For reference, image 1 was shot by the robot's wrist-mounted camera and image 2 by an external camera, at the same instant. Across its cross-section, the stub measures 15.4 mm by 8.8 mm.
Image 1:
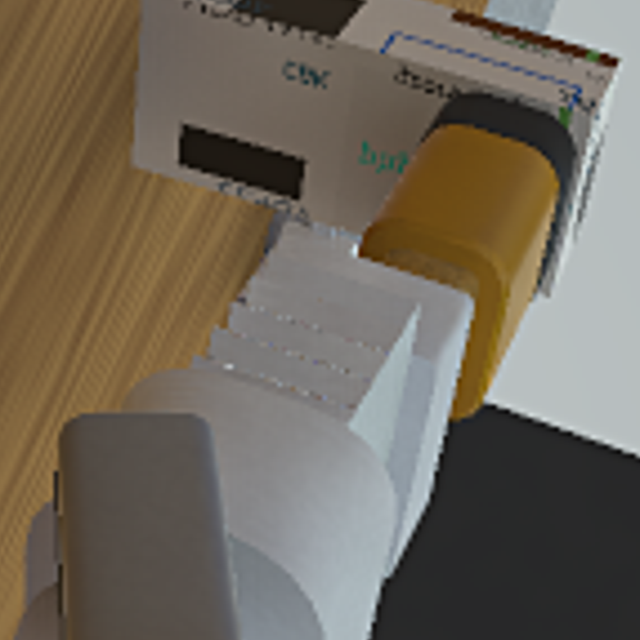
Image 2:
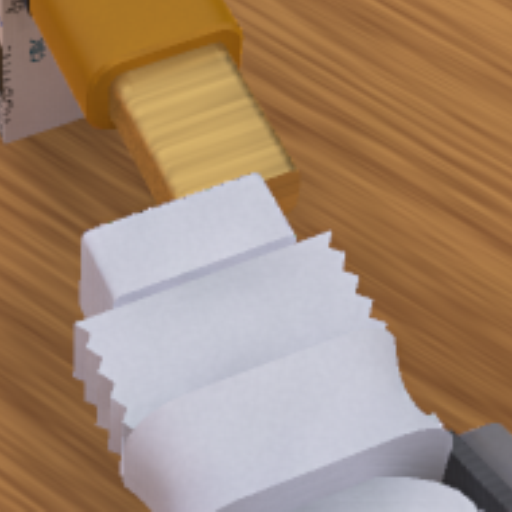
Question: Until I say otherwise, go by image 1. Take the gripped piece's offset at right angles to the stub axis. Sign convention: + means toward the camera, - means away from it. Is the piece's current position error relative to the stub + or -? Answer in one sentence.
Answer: The error is +.
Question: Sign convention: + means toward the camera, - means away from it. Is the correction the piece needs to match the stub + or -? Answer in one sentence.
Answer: The correction is -.
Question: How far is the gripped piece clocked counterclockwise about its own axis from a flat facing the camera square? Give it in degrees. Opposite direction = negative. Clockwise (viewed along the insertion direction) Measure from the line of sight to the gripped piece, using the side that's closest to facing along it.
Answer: 16
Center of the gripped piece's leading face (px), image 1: (357, 374)
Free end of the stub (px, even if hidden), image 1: (346, 460)
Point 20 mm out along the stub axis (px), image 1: (255, 620)
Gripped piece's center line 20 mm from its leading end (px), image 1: (261, 532)
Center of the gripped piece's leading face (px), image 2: (168, 239)
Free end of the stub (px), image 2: (240, 210)
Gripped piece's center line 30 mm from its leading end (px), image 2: (283, 456)
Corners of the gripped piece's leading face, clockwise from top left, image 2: (80, 231), (260, 168), (251, 245), (78, 308)
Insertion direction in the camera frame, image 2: [-0.39, -0.67, 0.63]
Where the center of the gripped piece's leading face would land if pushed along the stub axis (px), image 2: (167, 237)
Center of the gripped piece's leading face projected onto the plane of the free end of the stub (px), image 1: (358, 373)
